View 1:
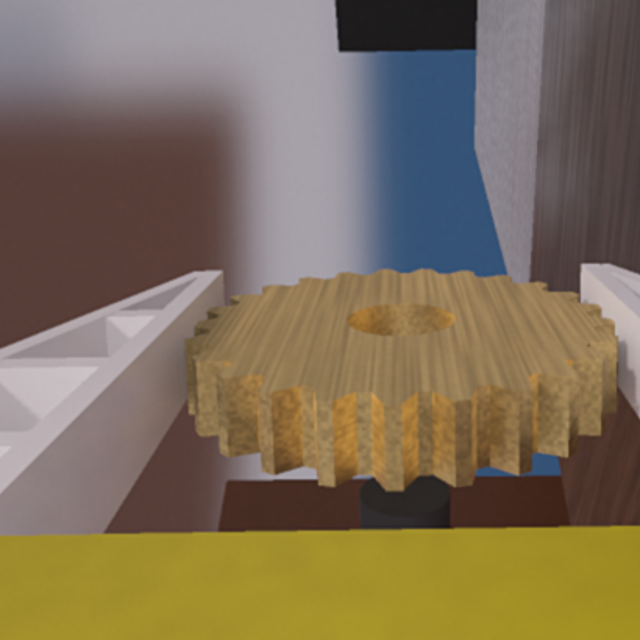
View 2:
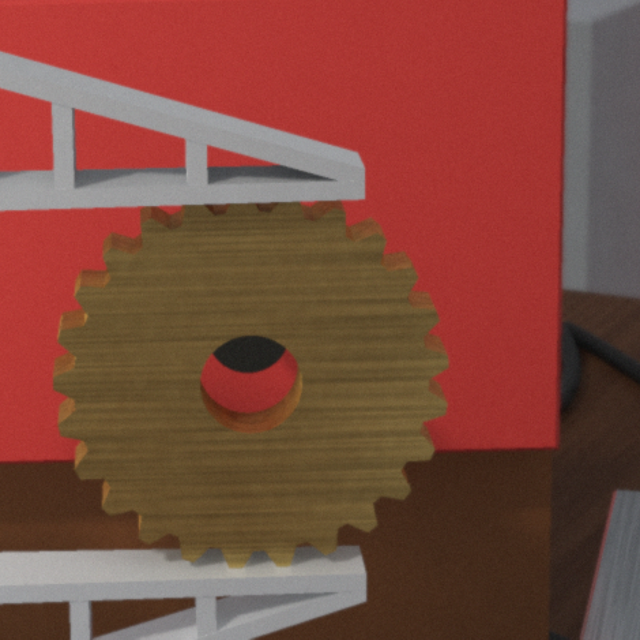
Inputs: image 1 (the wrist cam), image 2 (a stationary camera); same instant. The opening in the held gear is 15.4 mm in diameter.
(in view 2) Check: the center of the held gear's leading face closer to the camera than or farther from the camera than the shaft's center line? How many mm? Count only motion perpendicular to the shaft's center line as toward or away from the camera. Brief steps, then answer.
View 2: leading end at (248,365), shaft at (248,333)
View 1: leading end at (402,384), shaft at (404,492)
Let g be the gap along the axis, d the offset away from view 2's camera, and s the offset to the right in view 2
s ≈ -0.8 mm
In view 2 it looks 4.8 mm out along the axis: 0.29 g + 0.96 d = 4.8
In view 1 it looks 14.5 mm out along the axis: 0.88 g + 0.07 d + 0.48 s = 14.5
Solving: g = 16.9 mm, d = -0.1 mm
Final answer: Closer, 0.1 mm

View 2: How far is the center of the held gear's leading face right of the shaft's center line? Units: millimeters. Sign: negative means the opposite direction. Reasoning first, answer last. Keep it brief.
Leading end at (248,365), shaft at (248,333)
Gap along the axis ≈ 17.1 mm
Pushed straight on, it lands at (243,333)
Its miss has a component of 5.3 px left
Scale that way ≈ 6.2 px/mm
Offset = 5.3 / 6.2 = 0.9 mm
Final answer: -0.9
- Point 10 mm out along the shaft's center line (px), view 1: (403,427)
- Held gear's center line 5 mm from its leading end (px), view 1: (401,350)
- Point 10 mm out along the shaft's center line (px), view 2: (251,351)
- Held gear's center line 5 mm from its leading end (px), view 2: (249,375)
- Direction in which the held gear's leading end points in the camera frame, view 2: [0.00, -0.24, 0.97]
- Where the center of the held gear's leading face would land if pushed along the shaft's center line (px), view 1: (404,495)

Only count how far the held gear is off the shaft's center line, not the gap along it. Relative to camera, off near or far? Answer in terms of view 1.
Near

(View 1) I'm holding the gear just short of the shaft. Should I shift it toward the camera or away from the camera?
I should shift it away from the camera.
